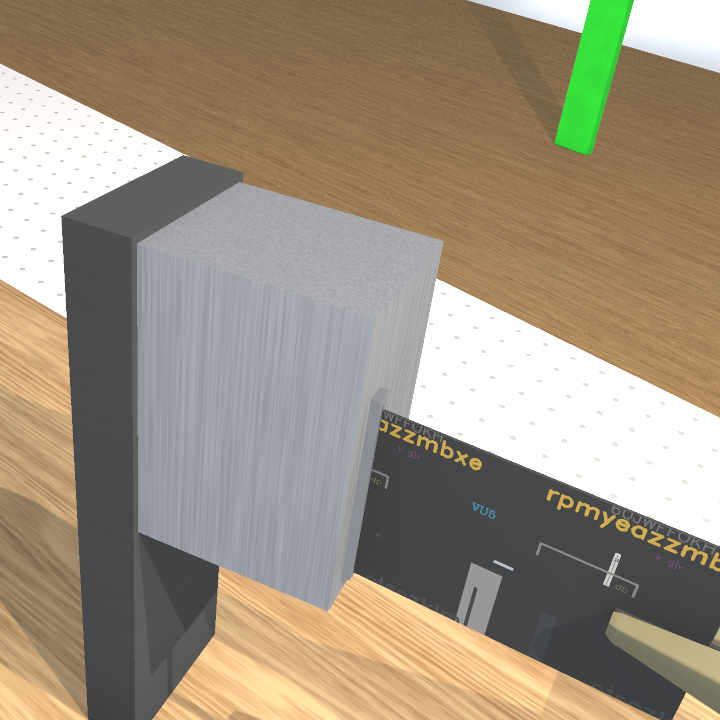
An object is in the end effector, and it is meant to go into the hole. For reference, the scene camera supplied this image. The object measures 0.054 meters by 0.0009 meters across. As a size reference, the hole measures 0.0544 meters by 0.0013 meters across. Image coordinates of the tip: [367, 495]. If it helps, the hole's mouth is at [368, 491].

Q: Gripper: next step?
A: Tilt the object's back end 3° toward the top of the picture and 3° away from the viewer, pivoting on its tip. Shift the object 1 mm toward the top of the picture. Then slide it straight in.

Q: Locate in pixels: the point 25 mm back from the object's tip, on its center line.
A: [457, 535]

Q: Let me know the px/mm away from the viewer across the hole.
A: 0.8

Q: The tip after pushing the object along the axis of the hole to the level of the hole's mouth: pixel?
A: [366, 495]

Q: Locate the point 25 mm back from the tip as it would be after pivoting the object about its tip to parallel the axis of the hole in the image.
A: [460, 530]

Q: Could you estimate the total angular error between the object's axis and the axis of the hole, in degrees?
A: 5
